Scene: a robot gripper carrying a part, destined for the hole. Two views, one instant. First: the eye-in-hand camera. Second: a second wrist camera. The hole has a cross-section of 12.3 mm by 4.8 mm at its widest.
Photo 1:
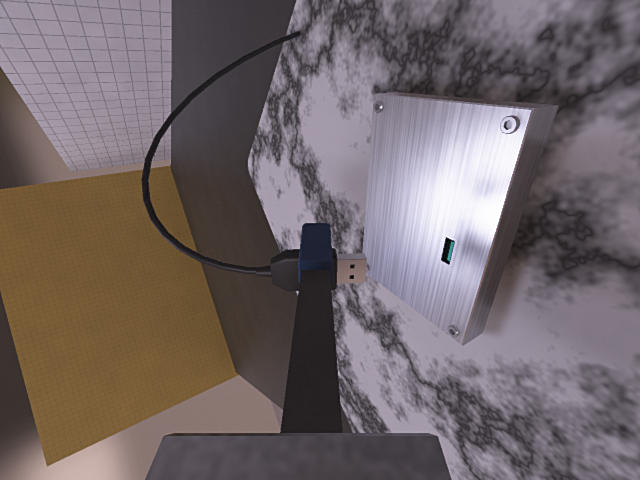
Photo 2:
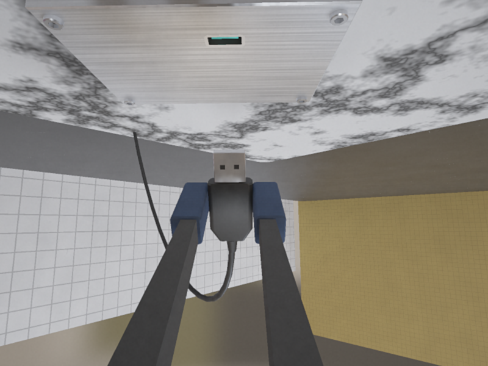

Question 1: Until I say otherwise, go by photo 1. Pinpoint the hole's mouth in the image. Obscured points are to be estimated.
(447, 251)

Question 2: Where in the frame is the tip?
(365, 268)

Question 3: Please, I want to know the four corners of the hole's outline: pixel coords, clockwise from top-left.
(445, 236), (455, 241), (449, 265), (440, 260)

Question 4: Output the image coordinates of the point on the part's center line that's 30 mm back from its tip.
(292, 270)

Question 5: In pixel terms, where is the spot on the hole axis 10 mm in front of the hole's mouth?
(432, 257)

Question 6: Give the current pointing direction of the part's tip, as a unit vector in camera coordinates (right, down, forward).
[1.00, -0.03, 0.04]

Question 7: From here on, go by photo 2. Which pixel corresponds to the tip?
(229, 150)

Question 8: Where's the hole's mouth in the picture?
(224, 40)

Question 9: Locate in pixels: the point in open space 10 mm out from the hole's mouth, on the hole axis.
(224, 66)

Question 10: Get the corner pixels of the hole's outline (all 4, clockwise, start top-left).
(207, 37), (241, 36), (242, 44), (208, 45)

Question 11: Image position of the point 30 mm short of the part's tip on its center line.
(231, 221)

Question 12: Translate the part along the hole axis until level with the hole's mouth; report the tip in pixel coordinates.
(229, 56)

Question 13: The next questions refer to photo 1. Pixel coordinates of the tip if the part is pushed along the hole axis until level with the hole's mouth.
(428, 243)

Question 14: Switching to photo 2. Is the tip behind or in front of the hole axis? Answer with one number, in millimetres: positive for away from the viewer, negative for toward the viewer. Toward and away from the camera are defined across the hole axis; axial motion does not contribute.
10.2

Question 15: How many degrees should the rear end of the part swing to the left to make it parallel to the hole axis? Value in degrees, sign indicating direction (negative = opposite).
1.9

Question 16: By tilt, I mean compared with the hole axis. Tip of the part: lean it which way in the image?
Right

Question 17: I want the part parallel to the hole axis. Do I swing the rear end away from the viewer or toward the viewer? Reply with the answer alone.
toward

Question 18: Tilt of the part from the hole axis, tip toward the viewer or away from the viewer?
toward

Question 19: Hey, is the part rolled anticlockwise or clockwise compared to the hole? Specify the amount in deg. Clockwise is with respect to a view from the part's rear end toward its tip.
clockwise, 0.3°

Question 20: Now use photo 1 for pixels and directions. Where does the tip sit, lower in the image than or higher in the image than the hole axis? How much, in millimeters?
higher, 6.3 mm

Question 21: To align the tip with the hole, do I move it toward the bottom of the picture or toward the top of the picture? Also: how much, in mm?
down, 6.3 mm
